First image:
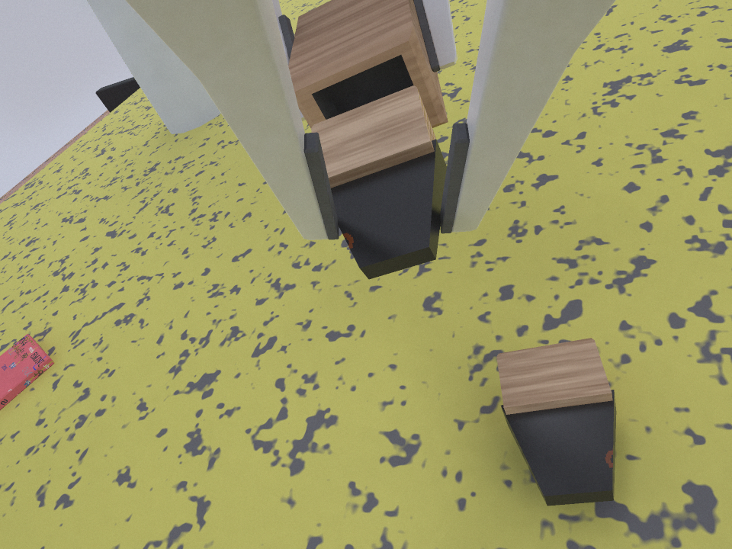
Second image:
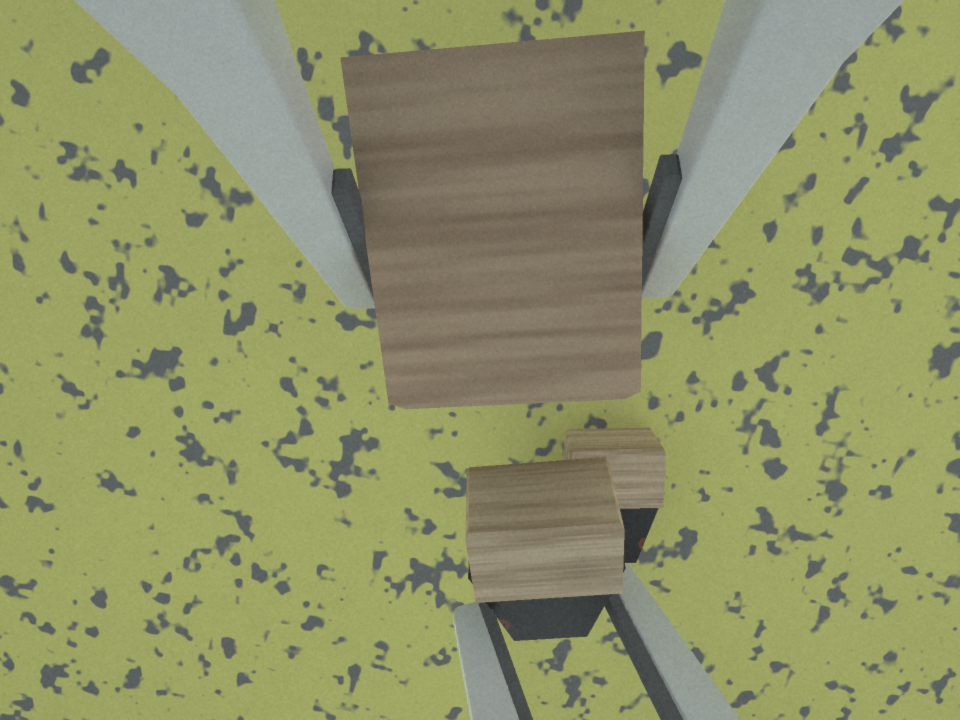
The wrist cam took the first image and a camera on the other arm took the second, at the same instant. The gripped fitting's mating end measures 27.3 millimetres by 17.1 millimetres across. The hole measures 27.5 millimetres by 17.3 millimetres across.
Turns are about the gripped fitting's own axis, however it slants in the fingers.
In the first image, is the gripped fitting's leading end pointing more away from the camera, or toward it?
away
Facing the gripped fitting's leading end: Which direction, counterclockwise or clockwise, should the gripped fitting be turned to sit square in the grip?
counterclockwise
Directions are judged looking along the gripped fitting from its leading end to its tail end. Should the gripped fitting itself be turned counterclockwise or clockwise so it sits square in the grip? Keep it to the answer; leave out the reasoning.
counterclockwise
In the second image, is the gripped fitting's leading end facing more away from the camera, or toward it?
toward
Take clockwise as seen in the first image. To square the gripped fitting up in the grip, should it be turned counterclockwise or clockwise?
clockwise
